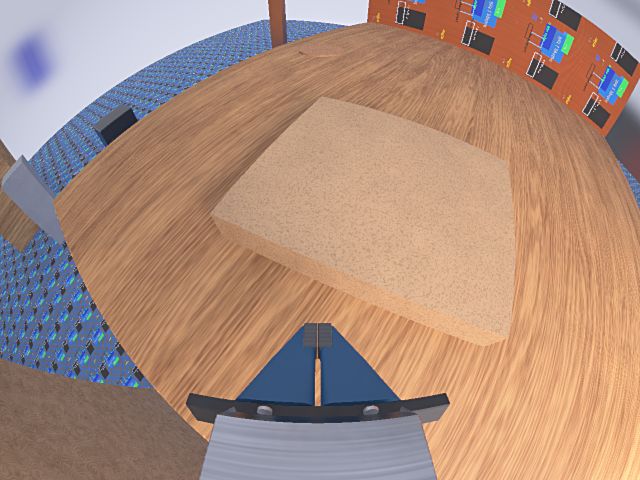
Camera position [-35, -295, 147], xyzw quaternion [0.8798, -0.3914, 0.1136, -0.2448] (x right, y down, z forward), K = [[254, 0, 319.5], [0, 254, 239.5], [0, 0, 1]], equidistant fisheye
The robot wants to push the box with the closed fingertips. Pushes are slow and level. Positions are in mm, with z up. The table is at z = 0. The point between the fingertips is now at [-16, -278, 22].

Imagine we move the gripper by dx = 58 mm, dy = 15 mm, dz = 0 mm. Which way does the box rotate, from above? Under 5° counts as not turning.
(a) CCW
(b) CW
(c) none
c
